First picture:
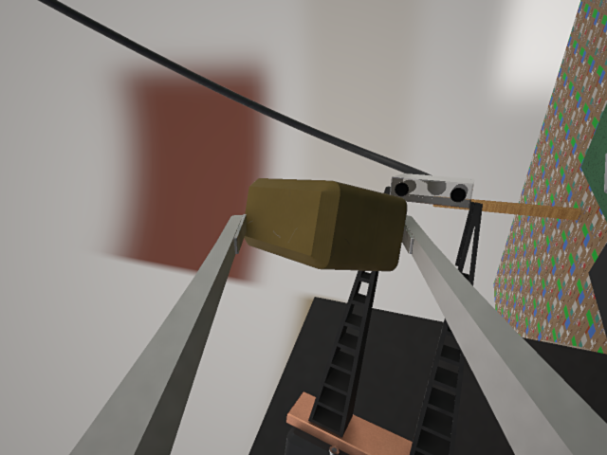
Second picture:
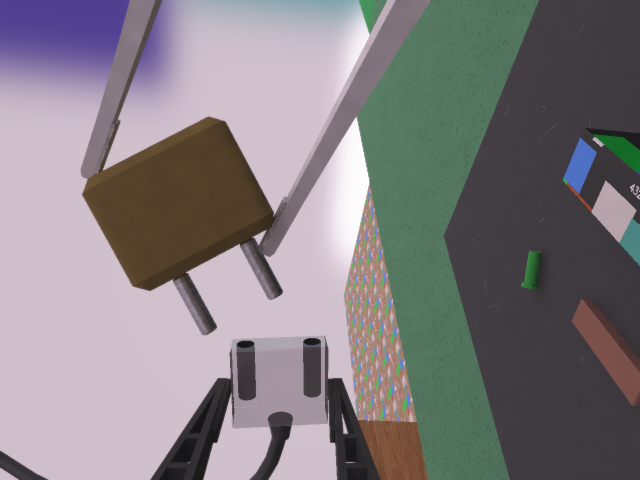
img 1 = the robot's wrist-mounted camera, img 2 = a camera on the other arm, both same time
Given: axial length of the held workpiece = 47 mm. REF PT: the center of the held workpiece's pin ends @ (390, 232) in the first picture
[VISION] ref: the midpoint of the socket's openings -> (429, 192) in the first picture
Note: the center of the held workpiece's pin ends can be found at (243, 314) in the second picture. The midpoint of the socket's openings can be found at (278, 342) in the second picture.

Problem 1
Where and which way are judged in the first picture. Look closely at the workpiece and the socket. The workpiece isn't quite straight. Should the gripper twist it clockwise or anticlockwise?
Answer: clockwise
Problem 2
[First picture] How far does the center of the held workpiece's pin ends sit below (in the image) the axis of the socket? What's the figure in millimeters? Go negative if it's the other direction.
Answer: 12.7
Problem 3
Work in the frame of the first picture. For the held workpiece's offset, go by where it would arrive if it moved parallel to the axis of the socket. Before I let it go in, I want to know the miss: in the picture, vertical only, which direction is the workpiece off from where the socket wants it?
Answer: Down
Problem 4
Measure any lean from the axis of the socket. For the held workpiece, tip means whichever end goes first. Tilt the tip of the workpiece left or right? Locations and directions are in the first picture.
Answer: Left
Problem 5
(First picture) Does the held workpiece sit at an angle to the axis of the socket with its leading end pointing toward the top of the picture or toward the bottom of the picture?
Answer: Down
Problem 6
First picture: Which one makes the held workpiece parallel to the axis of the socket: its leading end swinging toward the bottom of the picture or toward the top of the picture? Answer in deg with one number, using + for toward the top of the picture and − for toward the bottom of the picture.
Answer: 13
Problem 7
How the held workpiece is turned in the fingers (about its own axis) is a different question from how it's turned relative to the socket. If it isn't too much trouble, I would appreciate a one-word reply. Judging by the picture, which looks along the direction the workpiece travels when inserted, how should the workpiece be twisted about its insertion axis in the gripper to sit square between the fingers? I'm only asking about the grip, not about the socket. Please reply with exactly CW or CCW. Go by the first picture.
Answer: CCW
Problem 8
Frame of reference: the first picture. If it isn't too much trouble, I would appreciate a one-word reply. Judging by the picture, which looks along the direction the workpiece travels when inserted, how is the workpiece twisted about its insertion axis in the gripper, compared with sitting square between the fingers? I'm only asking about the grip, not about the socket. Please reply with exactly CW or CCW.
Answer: CW
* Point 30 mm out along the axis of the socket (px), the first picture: (415, 202)
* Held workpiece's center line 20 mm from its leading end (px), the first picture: (349, 226)
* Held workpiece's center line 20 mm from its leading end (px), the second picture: (206, 245)
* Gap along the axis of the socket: 14.2 mm
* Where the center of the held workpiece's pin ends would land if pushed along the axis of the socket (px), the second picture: (245, 365)
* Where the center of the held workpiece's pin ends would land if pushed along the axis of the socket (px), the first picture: (399, 224)
